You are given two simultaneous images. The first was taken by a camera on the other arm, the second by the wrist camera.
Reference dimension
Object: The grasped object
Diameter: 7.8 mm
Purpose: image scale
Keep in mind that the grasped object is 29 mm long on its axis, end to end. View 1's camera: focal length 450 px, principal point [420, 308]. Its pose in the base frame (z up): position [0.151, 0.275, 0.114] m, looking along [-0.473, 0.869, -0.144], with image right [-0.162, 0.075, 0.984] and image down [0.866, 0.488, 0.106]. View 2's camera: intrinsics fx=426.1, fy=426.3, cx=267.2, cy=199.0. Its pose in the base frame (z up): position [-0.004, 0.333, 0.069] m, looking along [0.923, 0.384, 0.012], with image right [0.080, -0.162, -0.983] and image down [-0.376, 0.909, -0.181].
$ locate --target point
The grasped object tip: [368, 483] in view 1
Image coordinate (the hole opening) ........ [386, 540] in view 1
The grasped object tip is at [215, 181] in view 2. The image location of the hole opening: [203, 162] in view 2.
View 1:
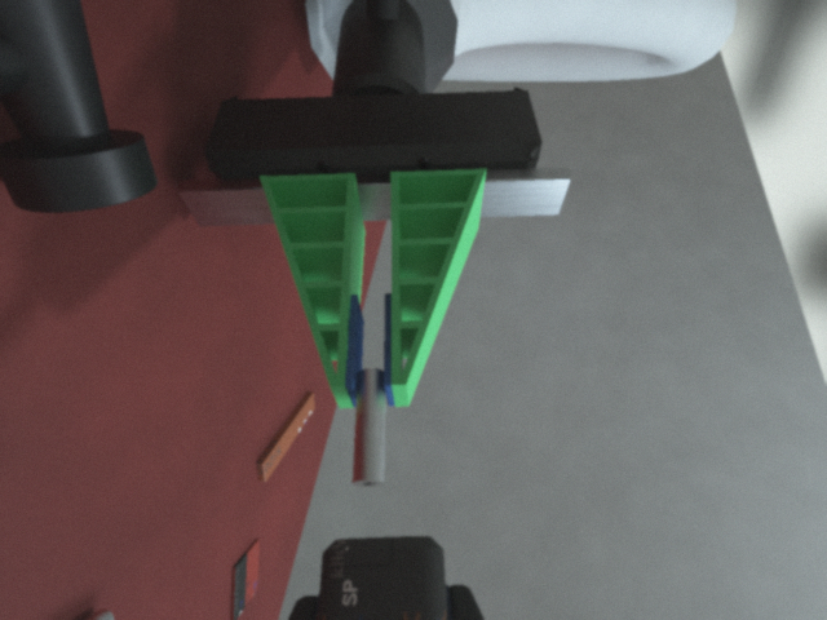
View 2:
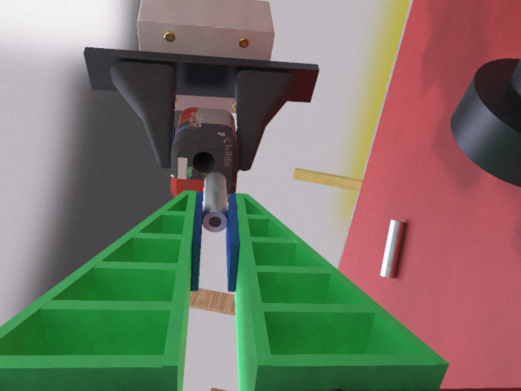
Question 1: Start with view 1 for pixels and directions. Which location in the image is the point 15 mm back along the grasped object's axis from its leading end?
[370, 422]
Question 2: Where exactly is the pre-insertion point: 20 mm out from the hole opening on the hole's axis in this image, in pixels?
[386, 448]
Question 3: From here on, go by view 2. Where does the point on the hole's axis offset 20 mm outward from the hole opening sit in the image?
[202, 184]
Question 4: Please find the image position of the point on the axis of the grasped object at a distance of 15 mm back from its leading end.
[215, 200]
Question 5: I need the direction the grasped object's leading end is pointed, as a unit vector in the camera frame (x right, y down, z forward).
[-0.11, -0.45, 0.88]
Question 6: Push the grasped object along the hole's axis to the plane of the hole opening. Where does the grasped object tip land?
[215, 168]
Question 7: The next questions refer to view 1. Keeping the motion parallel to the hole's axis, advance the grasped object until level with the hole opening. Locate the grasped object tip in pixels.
[366, 541]
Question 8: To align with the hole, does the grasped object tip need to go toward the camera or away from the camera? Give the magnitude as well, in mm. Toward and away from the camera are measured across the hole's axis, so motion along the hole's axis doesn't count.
toward, 2.8 mm
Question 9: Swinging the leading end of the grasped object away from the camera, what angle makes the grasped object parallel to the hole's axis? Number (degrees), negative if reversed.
0
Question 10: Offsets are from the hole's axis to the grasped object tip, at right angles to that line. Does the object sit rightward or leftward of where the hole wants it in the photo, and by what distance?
Leftward, 4.3 mm
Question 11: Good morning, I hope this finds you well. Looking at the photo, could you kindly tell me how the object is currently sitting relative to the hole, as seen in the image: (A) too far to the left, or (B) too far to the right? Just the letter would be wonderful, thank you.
A
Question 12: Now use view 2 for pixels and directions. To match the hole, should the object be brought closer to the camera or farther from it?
Closer
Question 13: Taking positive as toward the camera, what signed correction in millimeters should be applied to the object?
+2.4 mm
